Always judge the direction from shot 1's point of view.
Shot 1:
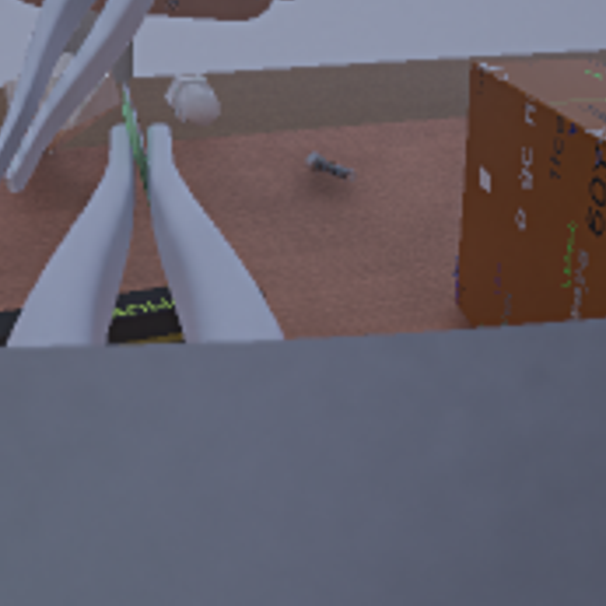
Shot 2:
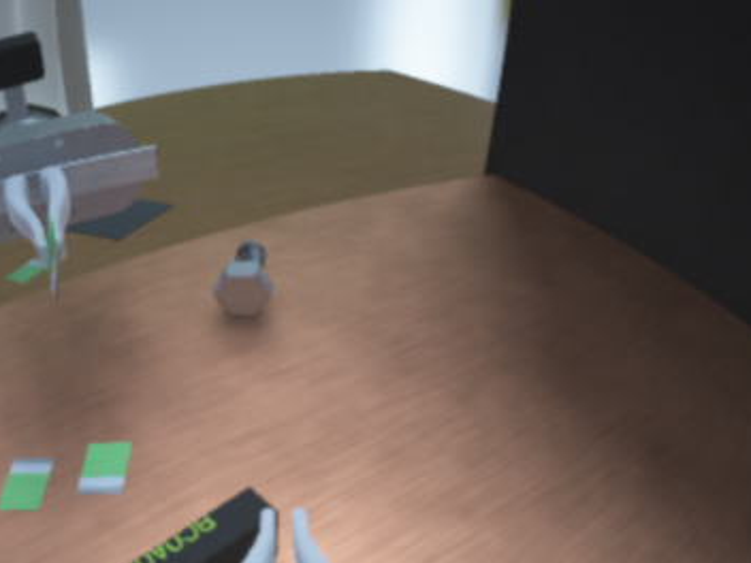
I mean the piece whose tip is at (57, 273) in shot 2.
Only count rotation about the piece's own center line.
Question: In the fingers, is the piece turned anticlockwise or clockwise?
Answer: Anticlockwise

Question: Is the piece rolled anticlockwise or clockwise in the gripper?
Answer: Anticlockwise
